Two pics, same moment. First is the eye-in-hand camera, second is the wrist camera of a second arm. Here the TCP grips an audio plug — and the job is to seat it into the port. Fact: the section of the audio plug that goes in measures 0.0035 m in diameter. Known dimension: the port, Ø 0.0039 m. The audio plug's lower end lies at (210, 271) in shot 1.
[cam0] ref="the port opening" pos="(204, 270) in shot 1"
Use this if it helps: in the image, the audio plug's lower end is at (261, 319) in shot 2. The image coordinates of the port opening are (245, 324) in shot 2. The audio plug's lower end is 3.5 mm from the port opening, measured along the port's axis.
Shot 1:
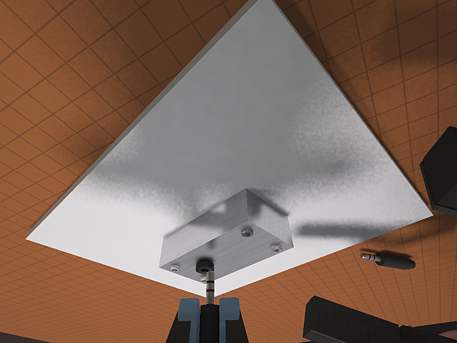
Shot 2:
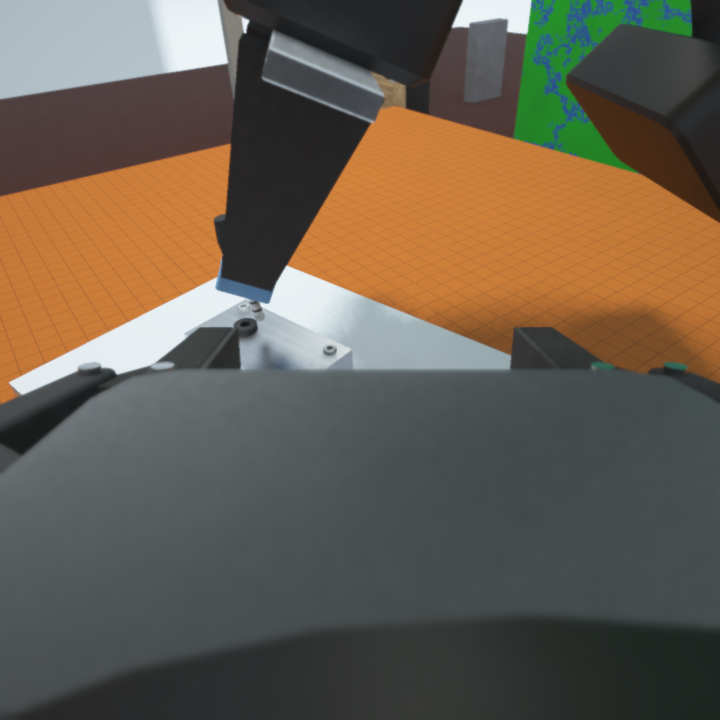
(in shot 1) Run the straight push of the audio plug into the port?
Not yet. Tilt the audio plug's rear end 9.8° nearer to the camera, pivoting on its tip. Shift the audio plug 2.7 mm to the left and 6.7 mm further from the camera. Then slide it straight in.
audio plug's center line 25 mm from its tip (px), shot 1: (209, 336)
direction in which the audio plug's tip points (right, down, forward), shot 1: [-0.01, -0.84, 0.54]
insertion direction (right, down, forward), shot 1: [-0.02, -0.74, 0.68]
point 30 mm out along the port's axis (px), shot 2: (230, 250)
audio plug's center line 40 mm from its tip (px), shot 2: (221, 218)
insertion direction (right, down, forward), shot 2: [0.04, 0.79, 0.61]
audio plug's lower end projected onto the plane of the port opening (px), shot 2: (262, 327)
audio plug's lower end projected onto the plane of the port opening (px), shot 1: (210, 263)
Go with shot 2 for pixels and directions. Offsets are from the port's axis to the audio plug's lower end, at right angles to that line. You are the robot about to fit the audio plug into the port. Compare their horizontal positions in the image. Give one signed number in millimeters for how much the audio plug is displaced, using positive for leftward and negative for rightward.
-6.0 mm
